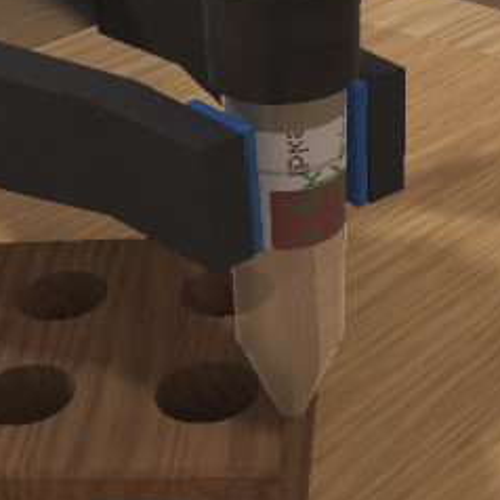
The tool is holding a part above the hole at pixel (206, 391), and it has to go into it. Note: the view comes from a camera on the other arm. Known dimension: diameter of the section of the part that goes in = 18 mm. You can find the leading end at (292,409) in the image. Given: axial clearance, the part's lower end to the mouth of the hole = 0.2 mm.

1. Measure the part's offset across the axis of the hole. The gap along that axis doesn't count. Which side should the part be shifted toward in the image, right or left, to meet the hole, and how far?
Left, 14.9 mm
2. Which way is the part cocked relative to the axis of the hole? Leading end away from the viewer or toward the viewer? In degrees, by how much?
1° away
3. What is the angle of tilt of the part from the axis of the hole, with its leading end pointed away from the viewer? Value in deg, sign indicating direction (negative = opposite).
+1
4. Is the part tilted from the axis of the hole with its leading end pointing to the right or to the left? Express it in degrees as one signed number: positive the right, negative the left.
-2
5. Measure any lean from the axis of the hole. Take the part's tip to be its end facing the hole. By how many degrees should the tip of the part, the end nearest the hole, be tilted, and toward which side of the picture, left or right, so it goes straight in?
2° to the right
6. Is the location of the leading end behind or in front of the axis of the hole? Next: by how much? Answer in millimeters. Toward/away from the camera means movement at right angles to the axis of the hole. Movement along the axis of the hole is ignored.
8.3 mm in front
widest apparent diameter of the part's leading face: 26 px
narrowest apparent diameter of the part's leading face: 15 px
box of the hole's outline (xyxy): [154, 361, 259, 423]
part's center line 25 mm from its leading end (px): (288,286)
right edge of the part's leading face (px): (304,408)
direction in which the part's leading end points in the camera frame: [0.06, 0.73, 0.68]
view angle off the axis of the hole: 54°
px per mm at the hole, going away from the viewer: 3.2
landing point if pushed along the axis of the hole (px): (292,410)
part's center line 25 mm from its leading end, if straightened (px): (283,285)
